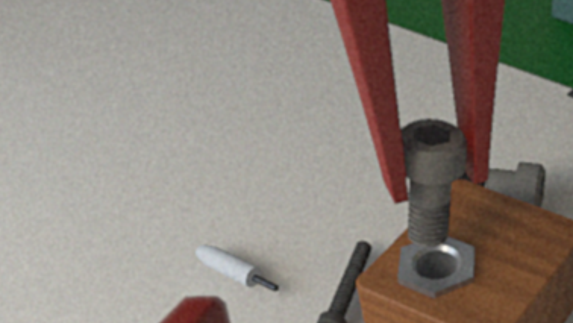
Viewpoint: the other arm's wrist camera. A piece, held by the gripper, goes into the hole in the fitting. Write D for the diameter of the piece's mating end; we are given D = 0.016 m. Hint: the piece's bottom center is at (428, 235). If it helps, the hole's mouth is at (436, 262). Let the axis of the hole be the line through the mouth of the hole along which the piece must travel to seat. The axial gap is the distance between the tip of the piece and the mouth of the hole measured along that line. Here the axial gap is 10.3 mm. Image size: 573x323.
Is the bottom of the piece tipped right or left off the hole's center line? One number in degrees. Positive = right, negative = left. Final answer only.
-7

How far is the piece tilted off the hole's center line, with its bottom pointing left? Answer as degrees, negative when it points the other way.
7

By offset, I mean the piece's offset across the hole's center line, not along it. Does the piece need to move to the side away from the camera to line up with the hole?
No

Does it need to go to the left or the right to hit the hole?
right

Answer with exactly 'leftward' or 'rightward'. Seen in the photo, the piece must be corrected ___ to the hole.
rightward

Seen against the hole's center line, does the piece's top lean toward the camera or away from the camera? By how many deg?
away, 2 degrees

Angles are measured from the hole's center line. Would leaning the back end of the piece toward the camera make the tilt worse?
No
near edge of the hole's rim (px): (438, 276)
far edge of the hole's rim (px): (434, 247)
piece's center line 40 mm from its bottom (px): (431, 146)
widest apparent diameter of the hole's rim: 43 px
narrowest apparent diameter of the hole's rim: 29 px
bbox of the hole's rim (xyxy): [415, 247, 457, 276]
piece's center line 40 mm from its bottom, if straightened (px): (418, 150)
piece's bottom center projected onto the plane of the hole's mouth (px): (430, 254)
